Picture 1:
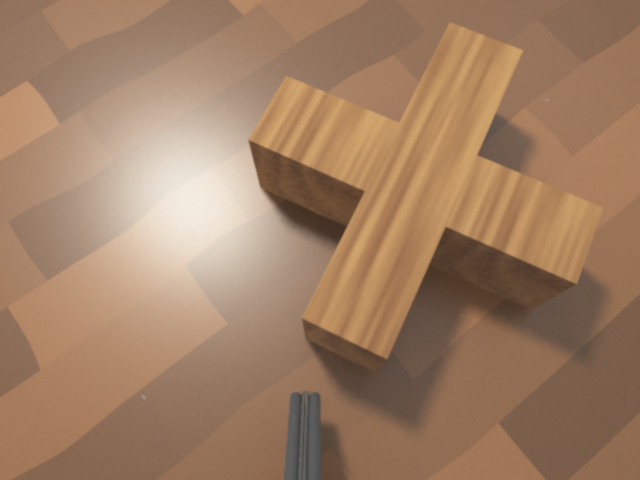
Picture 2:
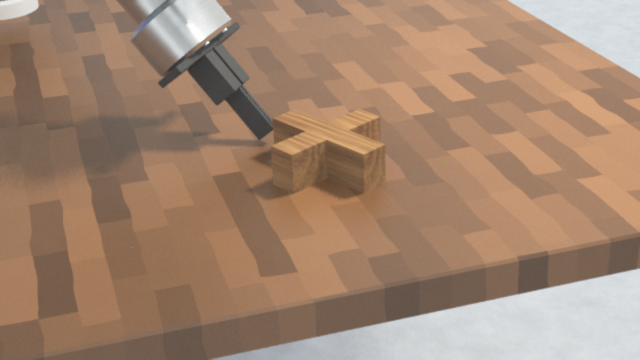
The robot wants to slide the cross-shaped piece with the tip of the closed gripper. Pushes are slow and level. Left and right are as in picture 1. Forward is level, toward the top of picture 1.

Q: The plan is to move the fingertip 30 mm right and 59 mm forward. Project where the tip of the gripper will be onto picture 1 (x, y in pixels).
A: [403, 221]

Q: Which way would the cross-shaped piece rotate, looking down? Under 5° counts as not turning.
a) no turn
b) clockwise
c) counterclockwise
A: a
